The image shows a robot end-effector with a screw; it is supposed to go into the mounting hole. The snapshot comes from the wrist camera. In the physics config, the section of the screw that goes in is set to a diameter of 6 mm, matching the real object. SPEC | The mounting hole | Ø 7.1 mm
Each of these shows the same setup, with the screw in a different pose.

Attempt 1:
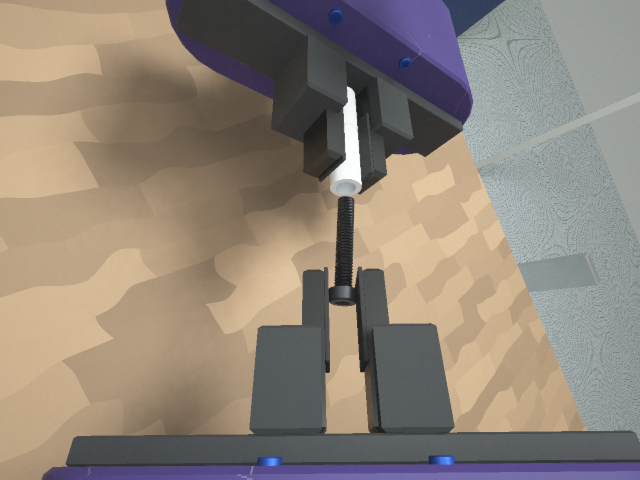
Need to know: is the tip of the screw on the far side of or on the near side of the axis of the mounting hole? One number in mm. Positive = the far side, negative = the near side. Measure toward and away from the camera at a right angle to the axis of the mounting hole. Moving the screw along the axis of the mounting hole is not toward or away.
2.5
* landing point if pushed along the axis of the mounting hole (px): (345, 192)
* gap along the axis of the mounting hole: 3.2 mm

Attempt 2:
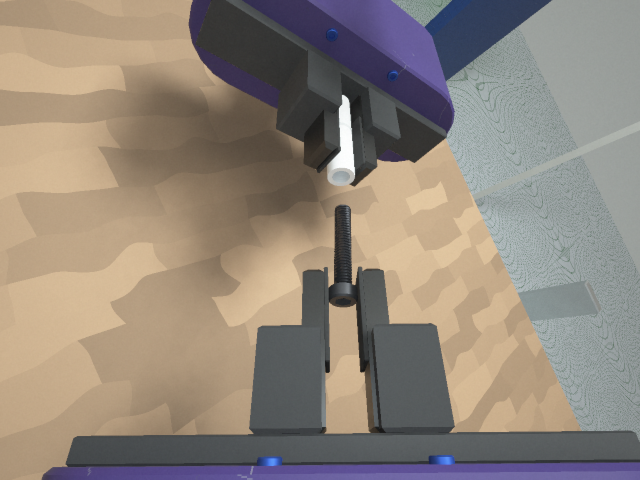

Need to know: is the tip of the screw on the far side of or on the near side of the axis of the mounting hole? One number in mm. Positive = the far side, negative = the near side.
-2.5
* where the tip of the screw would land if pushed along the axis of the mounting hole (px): (340, 172)
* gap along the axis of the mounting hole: 17.6 mm

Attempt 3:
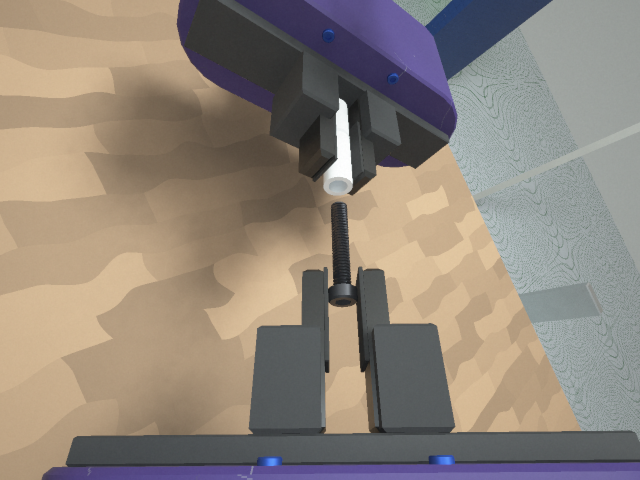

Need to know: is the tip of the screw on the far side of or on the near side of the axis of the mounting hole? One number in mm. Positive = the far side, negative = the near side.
0.0
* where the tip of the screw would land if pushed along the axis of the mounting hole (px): (338, 186)
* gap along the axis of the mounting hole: 9.1 mm
